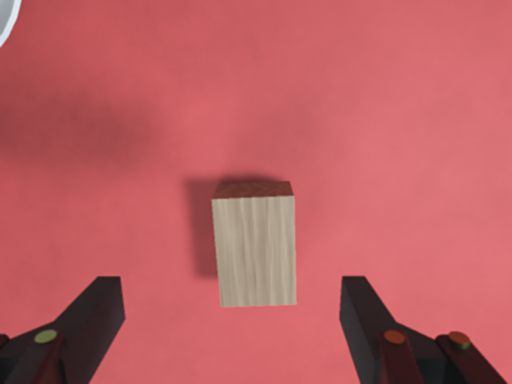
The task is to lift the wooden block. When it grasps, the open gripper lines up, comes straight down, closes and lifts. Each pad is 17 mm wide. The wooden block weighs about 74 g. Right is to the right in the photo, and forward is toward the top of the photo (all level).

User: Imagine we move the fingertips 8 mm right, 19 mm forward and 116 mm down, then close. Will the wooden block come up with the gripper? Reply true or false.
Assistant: false

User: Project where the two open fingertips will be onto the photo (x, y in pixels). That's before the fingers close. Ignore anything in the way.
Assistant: (199, 165) and (317, 164)

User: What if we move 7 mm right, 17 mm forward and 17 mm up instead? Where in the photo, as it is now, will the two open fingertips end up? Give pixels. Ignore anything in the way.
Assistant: (122, 278) and (382, 278)

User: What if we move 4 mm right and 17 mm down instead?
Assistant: (148, 273) and (340, 273)
